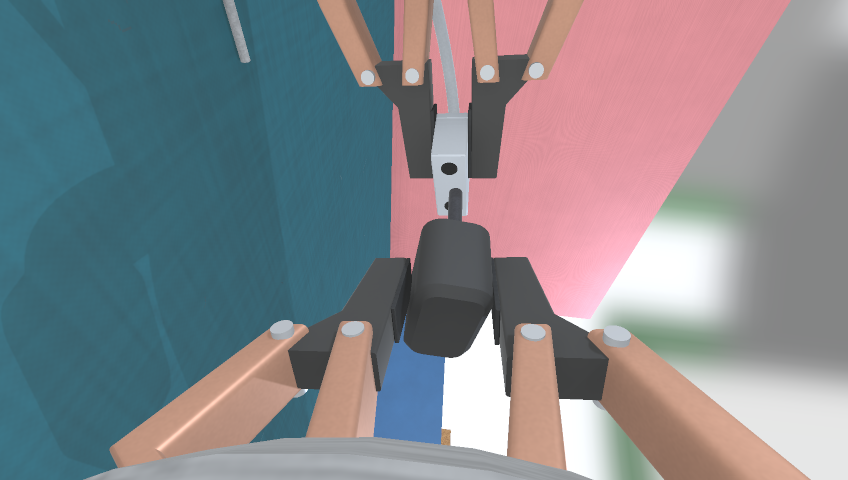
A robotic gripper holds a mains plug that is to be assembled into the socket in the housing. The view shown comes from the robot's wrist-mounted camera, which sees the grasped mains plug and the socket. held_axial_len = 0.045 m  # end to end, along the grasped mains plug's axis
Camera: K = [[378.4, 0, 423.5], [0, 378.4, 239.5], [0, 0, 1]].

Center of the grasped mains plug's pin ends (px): (449, 213)
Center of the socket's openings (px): (450, 188)
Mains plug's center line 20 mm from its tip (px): (447, 257)
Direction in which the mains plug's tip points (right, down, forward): [0.07, -0.73, 0.68]
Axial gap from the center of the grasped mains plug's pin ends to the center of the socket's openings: 11.9 mm
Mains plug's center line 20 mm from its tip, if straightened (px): (445, 261)
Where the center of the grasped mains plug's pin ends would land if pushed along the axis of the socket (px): (451, 188)
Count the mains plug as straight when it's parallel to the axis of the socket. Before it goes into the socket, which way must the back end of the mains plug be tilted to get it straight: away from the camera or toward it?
The back end must be tilted 6° away from the camera.
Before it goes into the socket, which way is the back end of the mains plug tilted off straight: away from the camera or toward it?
The back end is tilted 6° toward the camera.
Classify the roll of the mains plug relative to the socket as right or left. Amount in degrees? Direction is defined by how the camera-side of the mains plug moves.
15° right
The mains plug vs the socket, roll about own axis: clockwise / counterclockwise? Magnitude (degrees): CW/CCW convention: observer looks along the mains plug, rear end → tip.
15° clockwise
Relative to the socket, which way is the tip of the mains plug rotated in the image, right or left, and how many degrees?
Left, 2 degrees
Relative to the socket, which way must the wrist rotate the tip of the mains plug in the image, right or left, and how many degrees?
Right, 2 degrees
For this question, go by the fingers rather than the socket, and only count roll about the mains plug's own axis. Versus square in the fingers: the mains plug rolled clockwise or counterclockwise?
Clockwise
